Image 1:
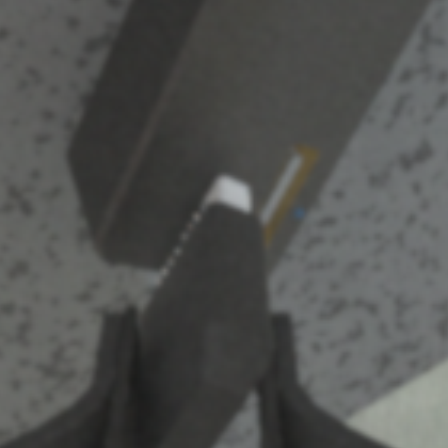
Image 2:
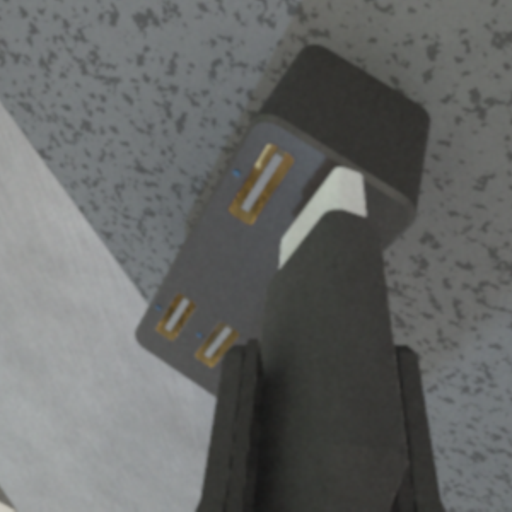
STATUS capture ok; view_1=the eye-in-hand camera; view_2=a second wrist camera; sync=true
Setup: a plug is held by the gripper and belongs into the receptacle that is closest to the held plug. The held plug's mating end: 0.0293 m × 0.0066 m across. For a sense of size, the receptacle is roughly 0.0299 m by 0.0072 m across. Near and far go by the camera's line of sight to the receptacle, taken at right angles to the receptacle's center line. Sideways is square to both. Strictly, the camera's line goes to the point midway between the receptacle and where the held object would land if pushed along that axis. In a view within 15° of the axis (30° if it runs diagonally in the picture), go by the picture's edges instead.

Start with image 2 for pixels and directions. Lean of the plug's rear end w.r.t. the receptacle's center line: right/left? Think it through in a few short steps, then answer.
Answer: Tip at (319, 209)
30 mm back along its center line: (319, 369)
If it were straight, that would be at (264, 352)
The difference has a component of 58.0 px right
At about 6.17 px/mm, that's 58.0 / 6.17 = 9.4 mm
Its rear end leans asin(9.4 / 30) = 18° that way, so its tip points left
So: Right
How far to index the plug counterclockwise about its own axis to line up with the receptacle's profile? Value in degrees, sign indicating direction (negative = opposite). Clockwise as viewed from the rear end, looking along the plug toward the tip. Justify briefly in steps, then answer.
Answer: Across its tip, its midline runs from (306, 205) to (332, 213)
Matched to the receptacle, that would run from (306, 205) to (333, 213)
So it's rolled about 1° clockwise
So: 1
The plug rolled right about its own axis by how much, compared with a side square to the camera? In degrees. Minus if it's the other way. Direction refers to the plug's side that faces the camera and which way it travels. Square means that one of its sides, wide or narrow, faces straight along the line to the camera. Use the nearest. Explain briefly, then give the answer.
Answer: Across its tip, its midline runs from (306, 205) to (332, 213)
Square to the camera, that would run from (305, 209) to (334, 209)
So it's rolled about 27° right
So: 27
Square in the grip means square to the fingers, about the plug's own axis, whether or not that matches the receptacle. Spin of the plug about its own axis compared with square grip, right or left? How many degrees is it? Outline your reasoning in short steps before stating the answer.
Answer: Across its tip, its midline runs from (306, 205) to (332, 213)
Square in the fingers, that would run from (305, 209) to (334, 209)
So it's rolled about 27° right
So: Right, 27°
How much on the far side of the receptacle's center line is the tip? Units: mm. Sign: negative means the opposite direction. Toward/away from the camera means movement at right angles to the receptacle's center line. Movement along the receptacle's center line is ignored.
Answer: -7.0
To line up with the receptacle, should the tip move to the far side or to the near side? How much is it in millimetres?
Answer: Far side, 7.0 mm
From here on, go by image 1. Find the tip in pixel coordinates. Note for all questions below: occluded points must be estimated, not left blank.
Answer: (201, 238)
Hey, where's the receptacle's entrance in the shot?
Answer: (273, 206)
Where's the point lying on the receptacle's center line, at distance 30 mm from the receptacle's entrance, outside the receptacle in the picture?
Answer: (334, 304)
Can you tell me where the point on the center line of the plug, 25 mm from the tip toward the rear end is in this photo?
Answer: (199, 321)
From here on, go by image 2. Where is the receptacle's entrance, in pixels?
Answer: (259, 186)
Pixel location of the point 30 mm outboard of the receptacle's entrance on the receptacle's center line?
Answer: (191, 308)
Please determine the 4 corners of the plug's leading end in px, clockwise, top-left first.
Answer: (337, 164), (364, 174), (304, 249), (279, 241)
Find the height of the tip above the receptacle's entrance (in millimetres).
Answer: 3.2 mm
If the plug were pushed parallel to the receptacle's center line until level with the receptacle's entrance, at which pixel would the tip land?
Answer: (324, 198)
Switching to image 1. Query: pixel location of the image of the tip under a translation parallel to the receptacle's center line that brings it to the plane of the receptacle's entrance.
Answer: (197, 228)
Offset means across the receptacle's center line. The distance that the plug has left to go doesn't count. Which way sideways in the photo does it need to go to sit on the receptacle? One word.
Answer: right
